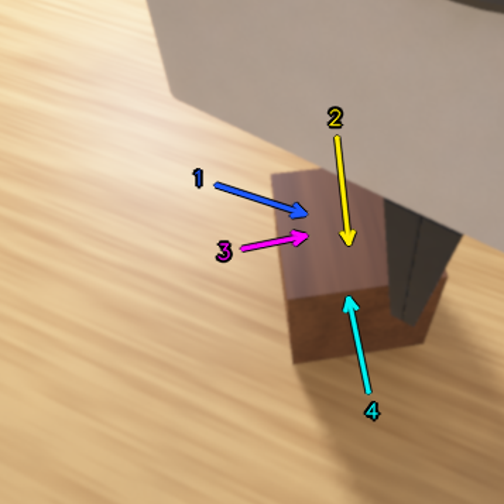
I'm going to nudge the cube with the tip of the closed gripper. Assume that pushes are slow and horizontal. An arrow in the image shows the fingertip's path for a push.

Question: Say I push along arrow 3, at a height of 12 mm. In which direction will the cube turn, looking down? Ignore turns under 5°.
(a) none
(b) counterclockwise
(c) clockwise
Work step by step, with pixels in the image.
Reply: The push goes from (242, 248) to (305, 236).
In the image, it goes mostly right.
The center of mass is at (349, 262). Projected to the push's height, it's at (347, 282).
The push's line passes above the center of mass.
Pushing right, above the center of mass, turns it clockwise.
Answer: c
